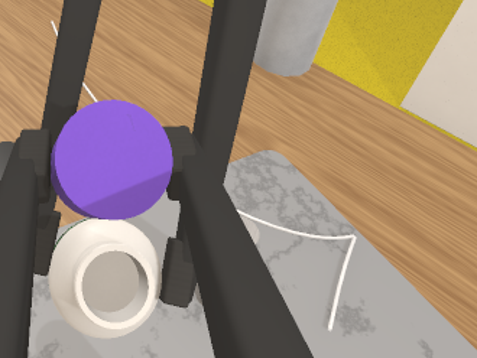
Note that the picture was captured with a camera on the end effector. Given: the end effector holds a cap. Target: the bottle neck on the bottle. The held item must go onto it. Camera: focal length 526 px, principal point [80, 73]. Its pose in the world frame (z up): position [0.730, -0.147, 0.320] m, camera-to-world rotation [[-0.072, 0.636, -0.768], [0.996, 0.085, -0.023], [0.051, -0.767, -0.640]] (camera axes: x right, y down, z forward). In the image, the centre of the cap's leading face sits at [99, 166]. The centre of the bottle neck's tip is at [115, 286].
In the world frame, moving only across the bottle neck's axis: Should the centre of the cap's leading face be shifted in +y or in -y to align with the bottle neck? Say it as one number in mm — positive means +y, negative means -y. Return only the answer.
6
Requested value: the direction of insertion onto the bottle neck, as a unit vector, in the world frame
[-0.56, -0.05, -0.82]
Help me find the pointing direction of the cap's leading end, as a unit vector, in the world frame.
[-0.57, -0.11, -0.82]
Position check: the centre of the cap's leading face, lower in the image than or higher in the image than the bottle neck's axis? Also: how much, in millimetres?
29 mm higher
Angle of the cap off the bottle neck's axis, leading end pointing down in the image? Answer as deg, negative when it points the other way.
-0.7
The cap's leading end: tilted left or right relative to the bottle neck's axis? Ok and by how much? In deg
3.3° left
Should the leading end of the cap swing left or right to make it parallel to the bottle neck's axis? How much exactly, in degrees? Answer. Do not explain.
3.3° right
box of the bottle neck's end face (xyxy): [74, 243, 155, 330]
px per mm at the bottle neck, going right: 4.1
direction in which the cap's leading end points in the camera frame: [-0.11, 0.26, 0.96]
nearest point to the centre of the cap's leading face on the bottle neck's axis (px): [115, 286]
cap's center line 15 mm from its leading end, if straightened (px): [105, 160]
